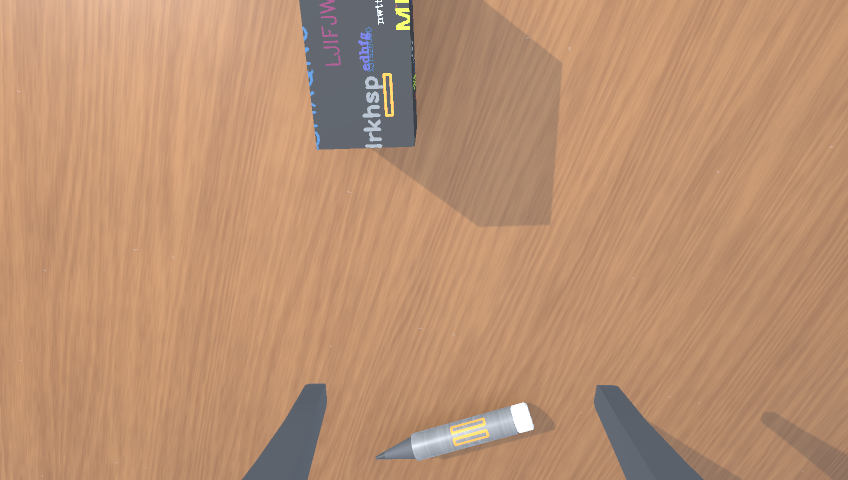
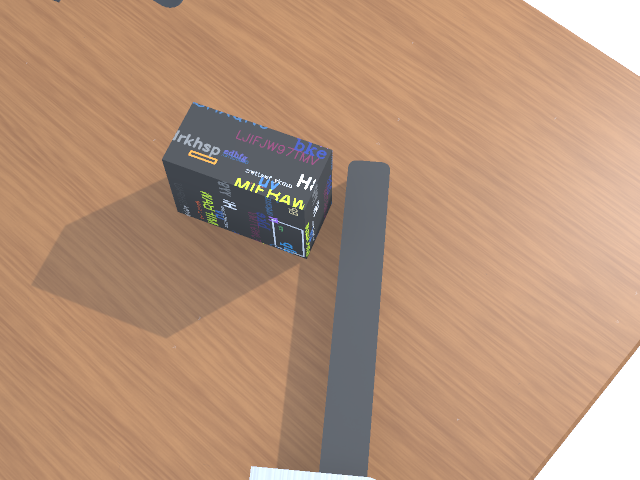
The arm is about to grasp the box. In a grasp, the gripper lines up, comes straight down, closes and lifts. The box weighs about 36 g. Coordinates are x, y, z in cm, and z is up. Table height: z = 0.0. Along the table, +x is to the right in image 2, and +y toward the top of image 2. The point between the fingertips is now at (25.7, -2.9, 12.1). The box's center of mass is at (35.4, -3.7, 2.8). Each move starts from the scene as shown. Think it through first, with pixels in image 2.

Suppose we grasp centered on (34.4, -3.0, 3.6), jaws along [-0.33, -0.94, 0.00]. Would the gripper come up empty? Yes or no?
Open fingertips: (203, 224) and (256, 104)
Their height above the table: 3.6 cm
Way in: clear.
The fingers overlap it by 2.0 cm from their tips.
Width at the pads: 3.5 cm
Once gripped, the pads press on it head-on.
Weight: about 36 g
Center of mass: (251, 182), 1.2 cm horizontally from the middle of where it's gripped
The pads can hold that.
Answer: No

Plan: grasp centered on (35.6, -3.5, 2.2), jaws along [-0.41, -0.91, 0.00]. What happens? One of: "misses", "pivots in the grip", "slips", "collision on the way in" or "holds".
Open fingertips: (224, 244) and (286, 129)
Their height above the table: 2.2 cm
Way in: clear.
The fingers overlap it by 3.3 cm from their tips.
Width at the pads: 3.5 cm
Once gripped, the pads press on it head-on.
Weight: about 36 g
Center of mass: (251, 182), 0.2 cm horizontally from the middle of where it's gripped
The pads can hold that.
Answer: holds

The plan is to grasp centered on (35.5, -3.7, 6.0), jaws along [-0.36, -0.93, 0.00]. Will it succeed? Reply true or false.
Open fingertips: (217, 212) and (277, 89)
Their height above the table: 6.0 cm
Way in: clear.
Between the pads: nothing. They close 0.5 cm short of it.
Answer: false

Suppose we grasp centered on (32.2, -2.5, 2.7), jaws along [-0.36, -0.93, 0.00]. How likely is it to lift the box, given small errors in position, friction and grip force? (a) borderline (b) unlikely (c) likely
Open fingertips: (159, 223) and (219, 107)
Their height above the table: 2.7 cm
Way in: clear.
The fingers overlap it by 2.9 cm from their tips.
Width at the pads: 3.5 cm
Once gripped, the pads press on it head-on.
Weight: about 36 g
Center of mass: (251, 182), 3.6 cm horizontally from the middle of where it's gripped
The pads can hold that.
Answer: c

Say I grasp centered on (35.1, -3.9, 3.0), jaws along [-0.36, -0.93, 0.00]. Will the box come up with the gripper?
Open fingertips: (215, 244) and (272, 126)
Their height above the table: 3.0 cm
Way in: clear.
The fingers overlap it by 2.6 cm from their tips.
Width at the pads: 3.5 cm
Once gripped, the pads press on it head-on.
Weight: about 36 g
Center of mass: (251, 182), 0.2 cm horizontally from the middle of where it's gripped
The pads can hold that.
Answer: Yes
